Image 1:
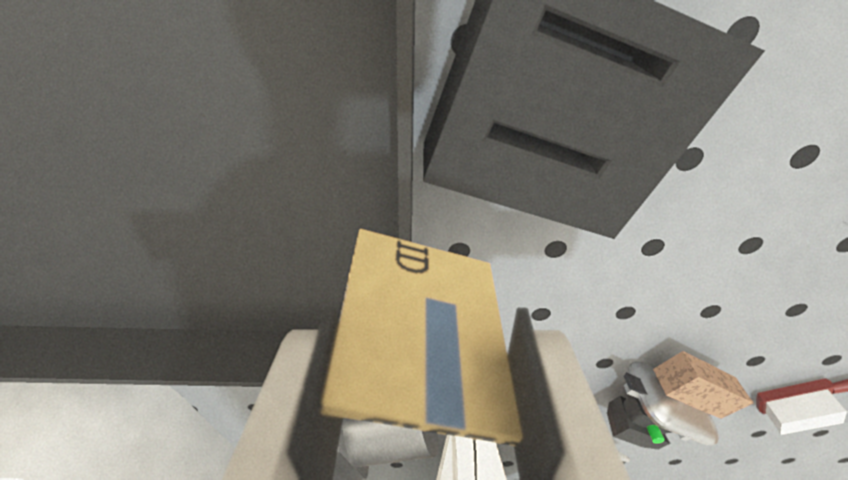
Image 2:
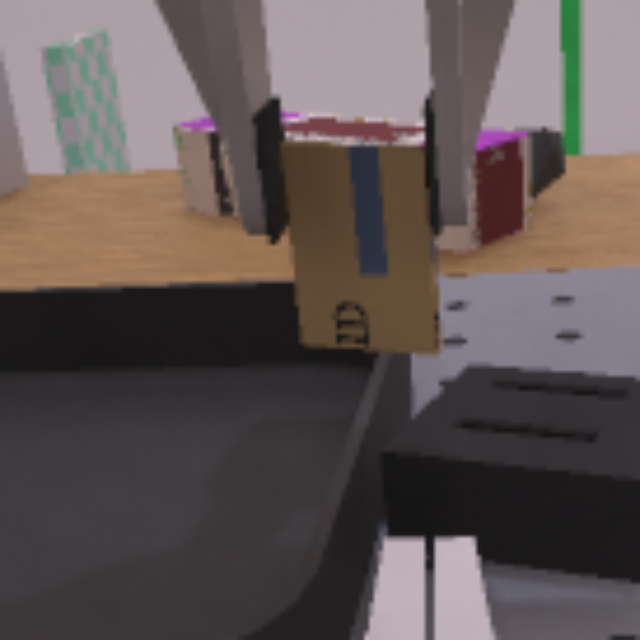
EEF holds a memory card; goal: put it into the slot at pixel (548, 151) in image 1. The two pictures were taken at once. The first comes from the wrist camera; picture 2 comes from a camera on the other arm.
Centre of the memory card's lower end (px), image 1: (425,250)
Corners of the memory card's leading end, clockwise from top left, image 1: (360,228), (489,262), (485,270), (357,237)
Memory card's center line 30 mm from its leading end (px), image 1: (425,410)
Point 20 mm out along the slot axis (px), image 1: (578,206)
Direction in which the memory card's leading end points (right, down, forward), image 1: [0.00, -0.62, 0.78]
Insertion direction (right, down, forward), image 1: [0.00, -0.62, 0.78]
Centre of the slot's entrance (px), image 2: (525,429)
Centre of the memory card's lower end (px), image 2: (371,348)
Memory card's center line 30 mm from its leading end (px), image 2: (353,157)
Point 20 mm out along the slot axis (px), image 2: (521,318)
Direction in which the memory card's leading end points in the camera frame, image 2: [0.06, 0.87, 0.48]
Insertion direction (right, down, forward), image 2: [0.06, 0.87, 0.48]
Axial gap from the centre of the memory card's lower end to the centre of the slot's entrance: 19.2 mm
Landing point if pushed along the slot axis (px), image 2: (381,457)
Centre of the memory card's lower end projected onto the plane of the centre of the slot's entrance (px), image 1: (425,193)
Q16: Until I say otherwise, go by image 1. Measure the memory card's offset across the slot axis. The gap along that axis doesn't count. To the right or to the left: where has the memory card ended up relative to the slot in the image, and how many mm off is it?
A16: To the left, 26.3 mm
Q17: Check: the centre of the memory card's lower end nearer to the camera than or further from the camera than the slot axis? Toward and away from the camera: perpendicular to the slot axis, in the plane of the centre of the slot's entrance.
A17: Further
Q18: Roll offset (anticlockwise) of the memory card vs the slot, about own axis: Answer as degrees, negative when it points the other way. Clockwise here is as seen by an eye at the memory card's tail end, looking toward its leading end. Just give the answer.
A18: +0.2
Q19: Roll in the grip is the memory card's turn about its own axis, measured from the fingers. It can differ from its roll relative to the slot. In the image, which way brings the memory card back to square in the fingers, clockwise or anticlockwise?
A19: anticlockwise
